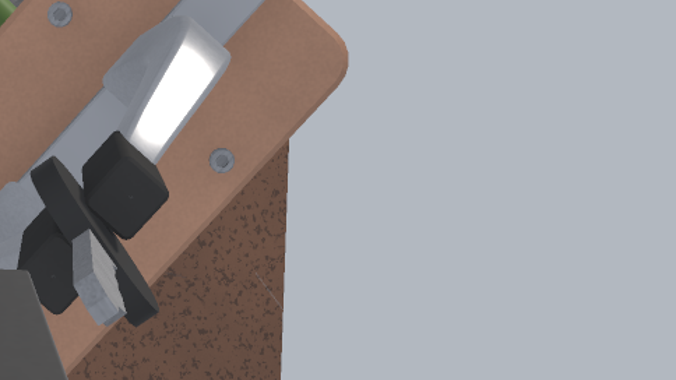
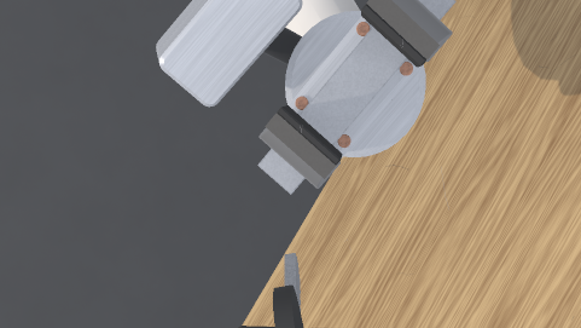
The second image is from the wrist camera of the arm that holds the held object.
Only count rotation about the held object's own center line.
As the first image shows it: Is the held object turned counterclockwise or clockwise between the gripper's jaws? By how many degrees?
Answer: 13 degrees clockwise
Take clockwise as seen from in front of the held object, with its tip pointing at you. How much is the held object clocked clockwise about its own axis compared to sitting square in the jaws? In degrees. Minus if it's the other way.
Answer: 13
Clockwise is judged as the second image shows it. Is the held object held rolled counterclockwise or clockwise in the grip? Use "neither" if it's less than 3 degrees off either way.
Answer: counterclockwise
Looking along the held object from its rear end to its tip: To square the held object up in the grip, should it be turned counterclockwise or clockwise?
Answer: clockwise
